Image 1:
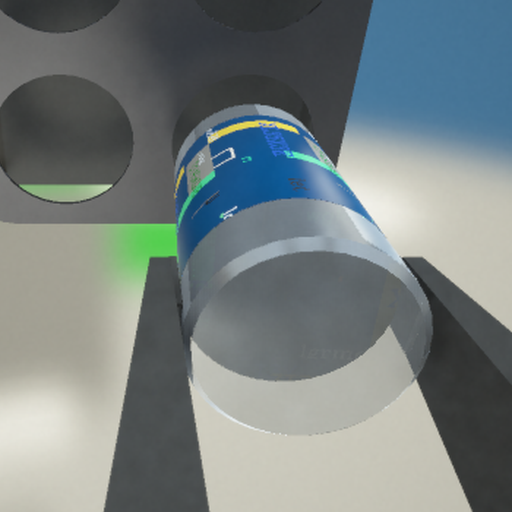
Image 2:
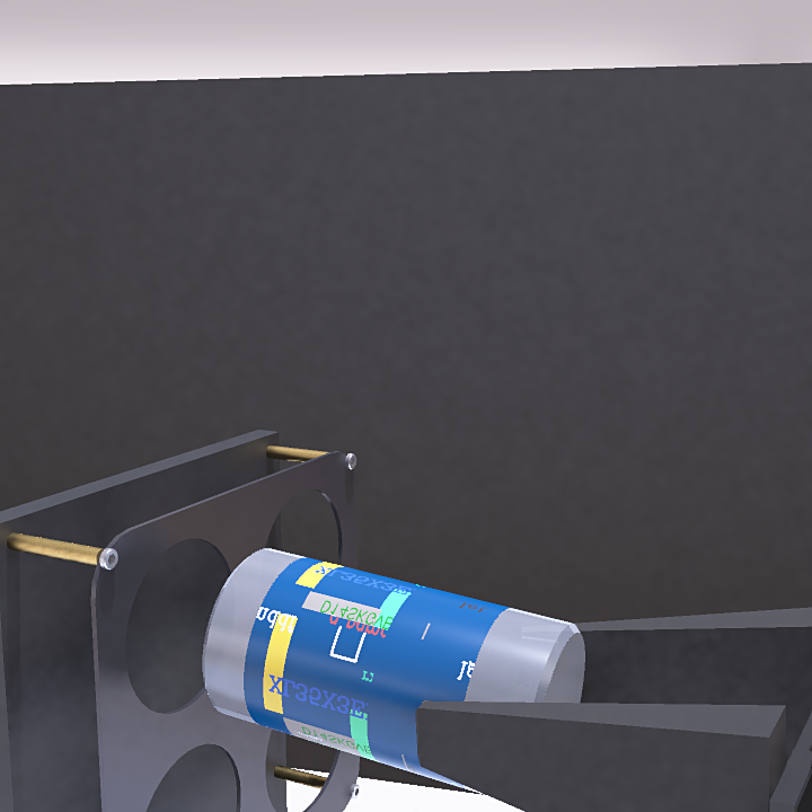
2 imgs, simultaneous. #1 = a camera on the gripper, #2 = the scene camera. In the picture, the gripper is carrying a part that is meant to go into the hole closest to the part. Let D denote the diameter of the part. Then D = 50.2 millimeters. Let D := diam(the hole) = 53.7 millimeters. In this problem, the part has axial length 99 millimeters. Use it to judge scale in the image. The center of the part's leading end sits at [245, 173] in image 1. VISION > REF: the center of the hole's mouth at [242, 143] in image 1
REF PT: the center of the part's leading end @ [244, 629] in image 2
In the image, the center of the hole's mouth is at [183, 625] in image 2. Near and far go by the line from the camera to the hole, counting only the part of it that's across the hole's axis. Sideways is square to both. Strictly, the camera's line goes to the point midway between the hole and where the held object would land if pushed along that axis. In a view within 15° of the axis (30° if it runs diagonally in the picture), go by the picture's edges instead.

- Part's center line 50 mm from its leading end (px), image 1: [268, 239]
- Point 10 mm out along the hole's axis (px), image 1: [247, 154]
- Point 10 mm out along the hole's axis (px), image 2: [210, 631]
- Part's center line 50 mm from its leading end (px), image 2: [396, 671]
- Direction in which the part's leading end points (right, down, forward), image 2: [-0.91, -0.17, 0.37]
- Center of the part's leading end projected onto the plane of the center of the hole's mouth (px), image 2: [188, 617]
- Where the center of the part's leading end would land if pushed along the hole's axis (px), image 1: [235, 147]

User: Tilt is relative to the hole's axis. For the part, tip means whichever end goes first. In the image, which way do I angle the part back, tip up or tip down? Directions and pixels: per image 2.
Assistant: Tip down

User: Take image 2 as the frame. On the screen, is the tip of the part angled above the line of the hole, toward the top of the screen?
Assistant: Yes

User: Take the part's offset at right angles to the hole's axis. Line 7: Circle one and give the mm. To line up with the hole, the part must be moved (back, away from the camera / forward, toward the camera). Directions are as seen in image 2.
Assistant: Forward, toward the camera, 1 mm

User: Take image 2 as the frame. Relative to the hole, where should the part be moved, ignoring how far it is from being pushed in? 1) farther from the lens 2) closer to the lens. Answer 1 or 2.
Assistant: 2

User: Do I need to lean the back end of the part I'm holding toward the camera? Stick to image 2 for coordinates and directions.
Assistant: Yes.

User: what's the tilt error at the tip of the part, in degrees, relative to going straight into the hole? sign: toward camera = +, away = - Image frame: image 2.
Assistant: +6°

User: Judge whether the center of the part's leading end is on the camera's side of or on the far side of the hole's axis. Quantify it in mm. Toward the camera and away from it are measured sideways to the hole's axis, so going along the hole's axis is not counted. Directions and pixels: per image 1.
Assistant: Far side, 1 mm
